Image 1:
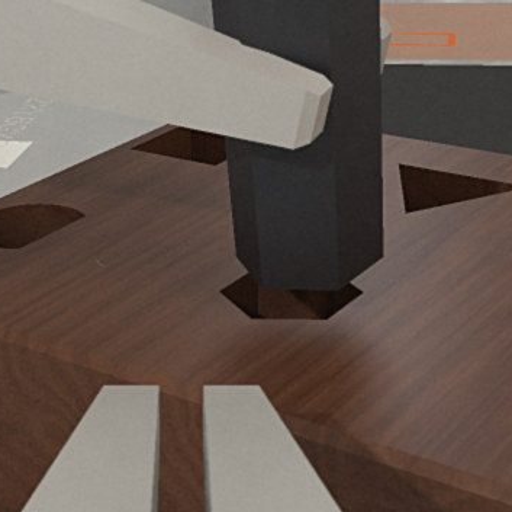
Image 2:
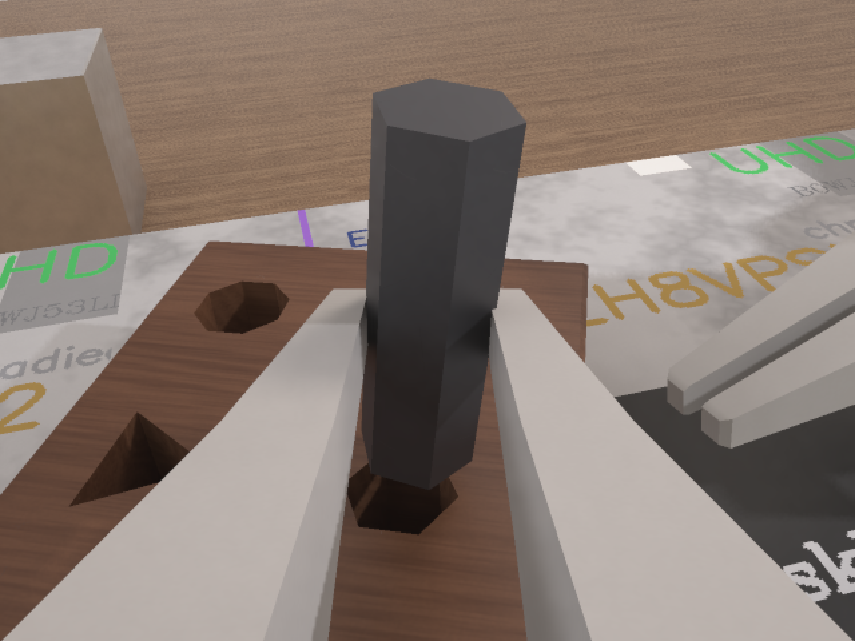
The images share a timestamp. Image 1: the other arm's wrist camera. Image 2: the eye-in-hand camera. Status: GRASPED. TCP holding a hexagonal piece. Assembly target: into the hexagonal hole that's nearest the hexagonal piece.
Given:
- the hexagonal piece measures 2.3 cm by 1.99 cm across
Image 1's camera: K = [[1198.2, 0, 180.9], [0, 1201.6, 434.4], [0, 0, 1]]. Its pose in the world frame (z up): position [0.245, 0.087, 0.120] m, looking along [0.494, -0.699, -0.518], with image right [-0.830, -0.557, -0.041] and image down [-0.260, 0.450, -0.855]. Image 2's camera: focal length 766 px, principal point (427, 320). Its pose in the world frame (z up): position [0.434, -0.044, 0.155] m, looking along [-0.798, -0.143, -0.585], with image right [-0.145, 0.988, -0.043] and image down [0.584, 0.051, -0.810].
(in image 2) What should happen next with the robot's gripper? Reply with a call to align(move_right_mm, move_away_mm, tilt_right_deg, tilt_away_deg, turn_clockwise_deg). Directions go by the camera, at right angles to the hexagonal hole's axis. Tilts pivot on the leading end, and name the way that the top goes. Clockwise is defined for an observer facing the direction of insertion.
align(-3.8, -3.9, -7, 2, -6)
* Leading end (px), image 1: (308, 256)
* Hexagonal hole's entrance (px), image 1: (290, 291)
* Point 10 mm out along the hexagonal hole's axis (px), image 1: (291, 233)
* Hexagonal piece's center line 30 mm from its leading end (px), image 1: (298, 67)
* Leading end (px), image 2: (415, 445)
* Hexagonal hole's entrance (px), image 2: (400, 490)
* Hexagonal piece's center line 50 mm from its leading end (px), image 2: (436, 225)
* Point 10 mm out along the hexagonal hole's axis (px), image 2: (396, 454)
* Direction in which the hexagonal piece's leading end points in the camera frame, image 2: [-0.08, 0.79, 0.60]
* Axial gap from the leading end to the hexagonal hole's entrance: 8.1 mm
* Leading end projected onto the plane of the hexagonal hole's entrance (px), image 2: (417, 473)
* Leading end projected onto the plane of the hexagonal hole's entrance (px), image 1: (308, 304)
